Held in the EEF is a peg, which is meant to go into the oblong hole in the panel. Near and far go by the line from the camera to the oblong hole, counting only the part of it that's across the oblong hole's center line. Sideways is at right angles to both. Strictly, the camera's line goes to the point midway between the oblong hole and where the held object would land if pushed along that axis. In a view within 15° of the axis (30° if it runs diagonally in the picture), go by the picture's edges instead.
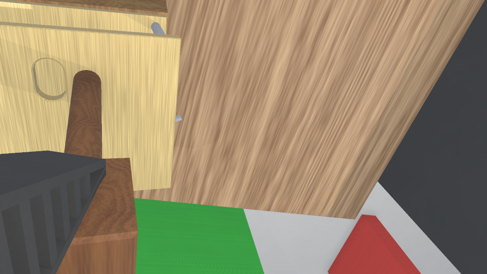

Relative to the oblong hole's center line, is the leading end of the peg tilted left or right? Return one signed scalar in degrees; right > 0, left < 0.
-1
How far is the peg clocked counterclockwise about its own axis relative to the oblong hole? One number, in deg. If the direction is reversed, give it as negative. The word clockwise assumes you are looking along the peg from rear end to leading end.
-1
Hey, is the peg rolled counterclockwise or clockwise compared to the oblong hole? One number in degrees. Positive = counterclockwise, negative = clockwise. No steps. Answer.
-1
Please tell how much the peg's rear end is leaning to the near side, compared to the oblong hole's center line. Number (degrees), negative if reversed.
-5
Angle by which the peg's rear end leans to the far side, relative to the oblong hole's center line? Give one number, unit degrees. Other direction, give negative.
5
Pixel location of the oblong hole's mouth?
(49, 80)
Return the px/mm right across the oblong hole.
2.8
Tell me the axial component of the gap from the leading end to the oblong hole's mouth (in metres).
0.0009
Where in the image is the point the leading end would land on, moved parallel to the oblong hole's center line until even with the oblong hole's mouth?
(87, 88)
